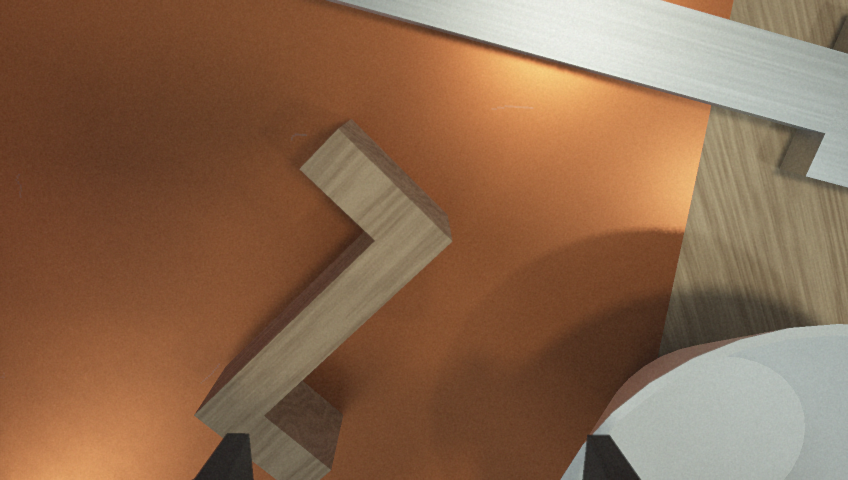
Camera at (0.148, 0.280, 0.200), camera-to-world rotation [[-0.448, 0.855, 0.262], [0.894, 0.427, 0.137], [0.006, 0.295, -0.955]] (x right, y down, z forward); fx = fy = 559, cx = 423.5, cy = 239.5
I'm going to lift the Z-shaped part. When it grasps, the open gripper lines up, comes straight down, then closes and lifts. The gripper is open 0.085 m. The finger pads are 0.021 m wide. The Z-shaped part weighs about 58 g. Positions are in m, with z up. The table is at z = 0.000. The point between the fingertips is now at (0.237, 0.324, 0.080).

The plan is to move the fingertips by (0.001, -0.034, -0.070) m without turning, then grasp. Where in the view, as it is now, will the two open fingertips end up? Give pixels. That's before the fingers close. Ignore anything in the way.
(219, 306) and (450, 307)

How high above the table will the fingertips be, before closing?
0.010 m

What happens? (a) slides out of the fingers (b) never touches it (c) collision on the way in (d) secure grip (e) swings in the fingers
d
